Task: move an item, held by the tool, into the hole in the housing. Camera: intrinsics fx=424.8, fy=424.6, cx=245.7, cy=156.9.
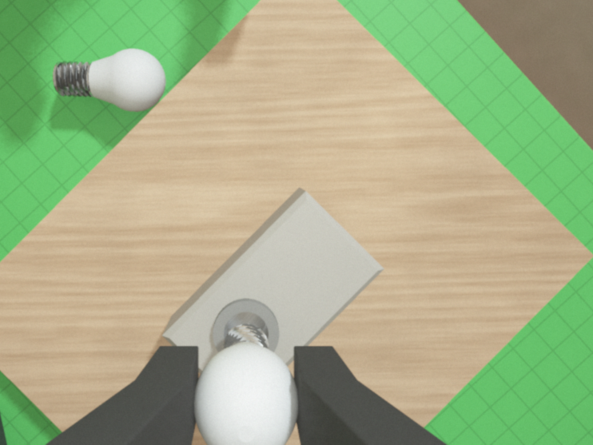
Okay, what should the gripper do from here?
It's lined up and straight, so slide it straight in.
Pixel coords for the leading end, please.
(245, 344)
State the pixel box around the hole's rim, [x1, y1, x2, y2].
[223, 312, 268, 356]
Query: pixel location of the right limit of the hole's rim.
(268, 334)
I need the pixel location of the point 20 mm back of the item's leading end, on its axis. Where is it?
(246, 379)
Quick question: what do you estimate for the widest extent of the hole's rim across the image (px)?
45
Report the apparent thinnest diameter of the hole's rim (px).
44
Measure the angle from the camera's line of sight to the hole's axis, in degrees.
23
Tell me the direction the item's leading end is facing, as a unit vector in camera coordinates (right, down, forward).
[0.00, 0.00, 1.00]
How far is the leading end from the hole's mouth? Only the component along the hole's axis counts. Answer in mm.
8 mm
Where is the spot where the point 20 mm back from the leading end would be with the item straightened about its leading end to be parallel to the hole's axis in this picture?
(245, 379)
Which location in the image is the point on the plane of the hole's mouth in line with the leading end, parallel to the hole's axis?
(245, 334)
